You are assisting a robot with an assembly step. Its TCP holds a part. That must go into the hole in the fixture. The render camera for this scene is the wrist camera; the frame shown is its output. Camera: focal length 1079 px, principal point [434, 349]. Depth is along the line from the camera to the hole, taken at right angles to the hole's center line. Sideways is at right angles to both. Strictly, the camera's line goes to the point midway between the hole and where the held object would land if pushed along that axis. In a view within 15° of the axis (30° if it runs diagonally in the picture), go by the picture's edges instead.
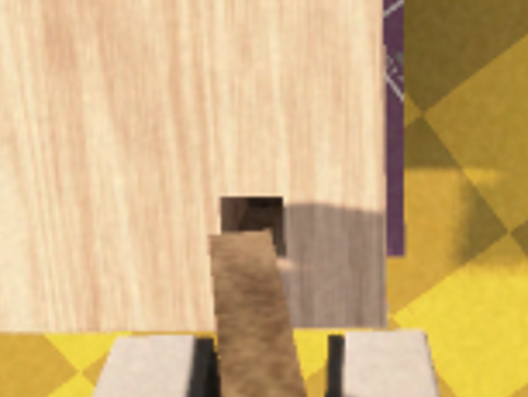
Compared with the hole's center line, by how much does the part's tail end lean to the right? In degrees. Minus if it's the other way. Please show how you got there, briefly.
Tip at [241, 259]
30 mm back along its center line: [257, 365]
If it were straight, that would be at [208, 339]
The difference has a component of 56.0 px to the right
At about 9.26 px/mm, that's 56.0 / 9.26 = 6.0 mm
Its tail end leans asin(6.0 / 30) = 12° that way, so its tip points to the left
So: 12
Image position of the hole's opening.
[252, 227]
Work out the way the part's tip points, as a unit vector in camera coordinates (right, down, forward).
[-0.21, -0.46, 0.86]
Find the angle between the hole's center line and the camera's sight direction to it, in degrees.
17°
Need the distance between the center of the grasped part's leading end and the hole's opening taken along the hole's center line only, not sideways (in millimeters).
13.9 mm
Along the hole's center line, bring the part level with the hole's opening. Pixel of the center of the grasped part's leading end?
[253, 231]
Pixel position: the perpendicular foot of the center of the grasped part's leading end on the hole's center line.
[241, 254]
